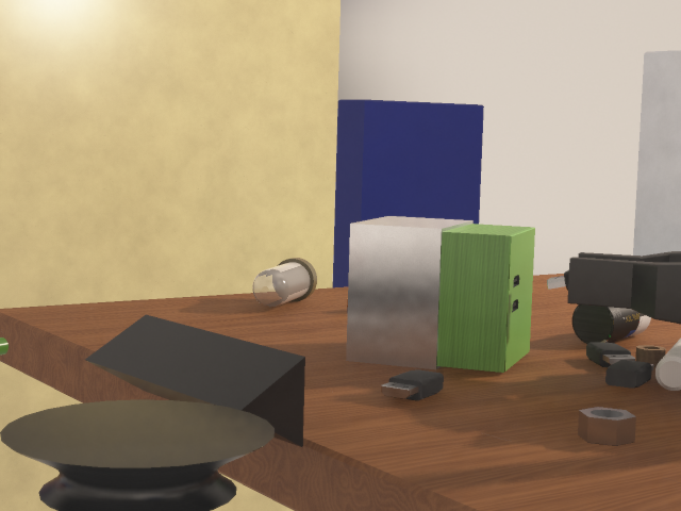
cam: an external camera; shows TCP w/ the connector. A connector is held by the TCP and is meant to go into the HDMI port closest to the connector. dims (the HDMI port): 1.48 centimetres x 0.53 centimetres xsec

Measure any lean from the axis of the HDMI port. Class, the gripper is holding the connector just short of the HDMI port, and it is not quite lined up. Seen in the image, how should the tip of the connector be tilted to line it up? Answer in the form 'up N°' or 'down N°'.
up 13°
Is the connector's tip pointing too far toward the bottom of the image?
Yes
